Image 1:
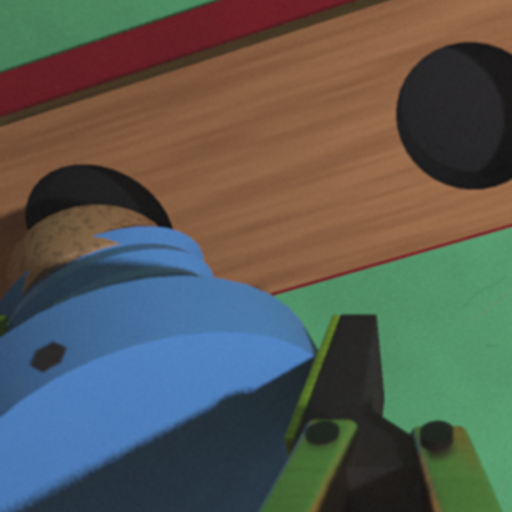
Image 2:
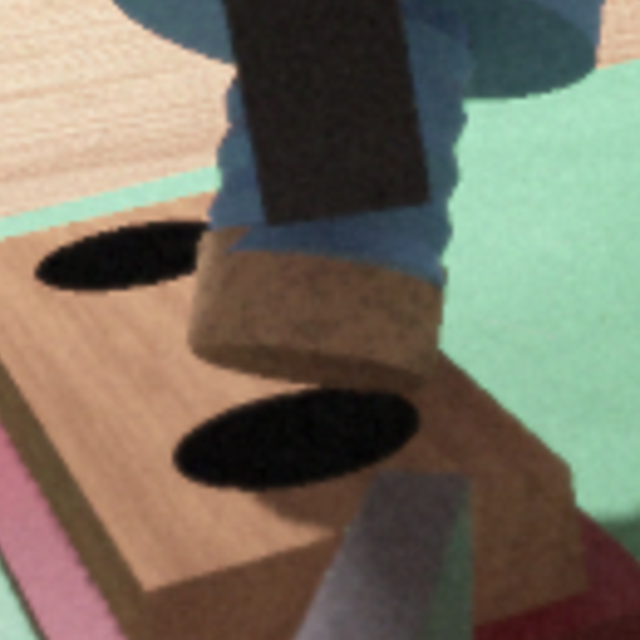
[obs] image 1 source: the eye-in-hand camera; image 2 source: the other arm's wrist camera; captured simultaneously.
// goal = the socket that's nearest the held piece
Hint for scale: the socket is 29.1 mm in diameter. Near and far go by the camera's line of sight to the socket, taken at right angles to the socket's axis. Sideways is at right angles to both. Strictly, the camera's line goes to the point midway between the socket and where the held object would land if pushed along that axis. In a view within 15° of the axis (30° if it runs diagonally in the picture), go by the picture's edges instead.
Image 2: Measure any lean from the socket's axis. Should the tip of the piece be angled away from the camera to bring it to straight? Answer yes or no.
yes

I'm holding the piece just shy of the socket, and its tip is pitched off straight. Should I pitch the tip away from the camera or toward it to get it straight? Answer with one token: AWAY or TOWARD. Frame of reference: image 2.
AWAY

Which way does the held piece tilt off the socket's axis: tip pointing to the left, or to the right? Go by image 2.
left

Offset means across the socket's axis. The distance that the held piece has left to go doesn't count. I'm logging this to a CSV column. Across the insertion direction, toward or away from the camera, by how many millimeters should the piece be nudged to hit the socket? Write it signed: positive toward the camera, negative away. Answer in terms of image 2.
0.6
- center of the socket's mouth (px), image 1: [101, 232]
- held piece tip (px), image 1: [91, 262]
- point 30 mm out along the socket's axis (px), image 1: [26, 306]
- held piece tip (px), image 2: [310, 368]
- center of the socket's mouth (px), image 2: [297, 436]
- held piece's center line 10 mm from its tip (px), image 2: [322, 285]
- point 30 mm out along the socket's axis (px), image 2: [251, 195]
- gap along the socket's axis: 7.9 mm
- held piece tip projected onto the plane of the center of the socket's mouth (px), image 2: [322, 430]
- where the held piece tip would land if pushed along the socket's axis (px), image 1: [108, 245]

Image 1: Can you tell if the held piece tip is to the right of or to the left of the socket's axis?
right

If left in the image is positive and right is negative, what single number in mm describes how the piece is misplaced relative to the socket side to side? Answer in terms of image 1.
-2.7 mm
